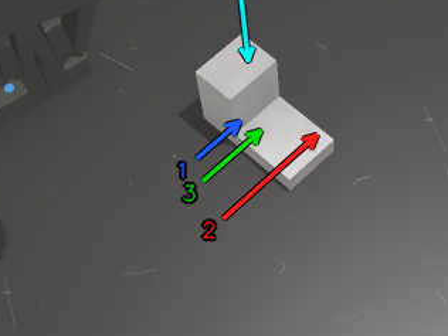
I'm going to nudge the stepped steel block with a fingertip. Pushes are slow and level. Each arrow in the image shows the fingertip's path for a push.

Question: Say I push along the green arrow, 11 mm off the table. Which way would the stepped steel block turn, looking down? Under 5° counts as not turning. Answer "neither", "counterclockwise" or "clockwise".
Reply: counterclockwise
